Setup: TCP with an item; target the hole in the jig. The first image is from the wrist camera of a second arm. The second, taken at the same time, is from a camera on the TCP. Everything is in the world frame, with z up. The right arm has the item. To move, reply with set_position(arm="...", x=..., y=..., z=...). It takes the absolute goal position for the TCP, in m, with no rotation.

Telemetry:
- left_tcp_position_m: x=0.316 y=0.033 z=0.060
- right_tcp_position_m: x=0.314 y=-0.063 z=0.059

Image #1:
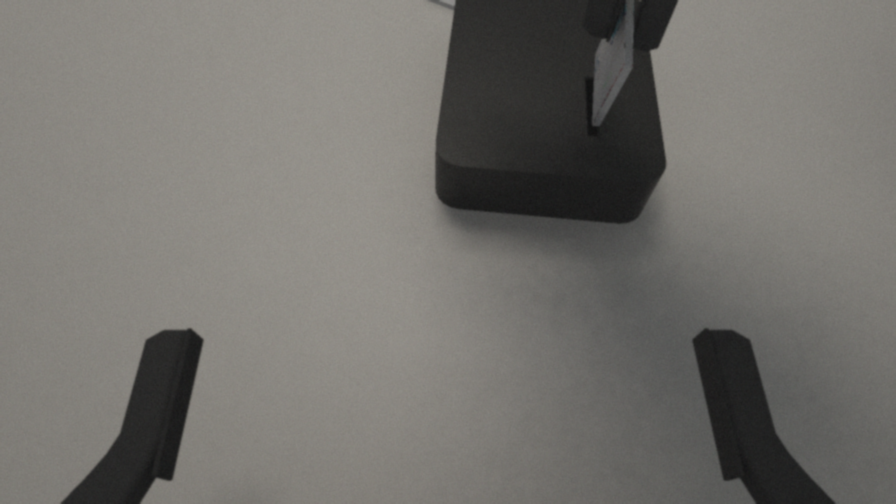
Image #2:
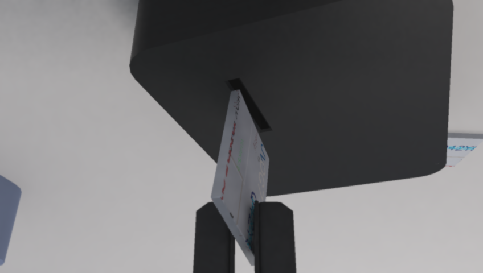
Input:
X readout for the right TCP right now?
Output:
0.314

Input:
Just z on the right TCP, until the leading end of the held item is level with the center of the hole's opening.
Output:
set_position(arm="right", x=0.314, y=-0.063, z=0.055)

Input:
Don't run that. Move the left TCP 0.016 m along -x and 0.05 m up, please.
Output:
set_position(arm="left", x=0.300, y=0.033, z=0.110)
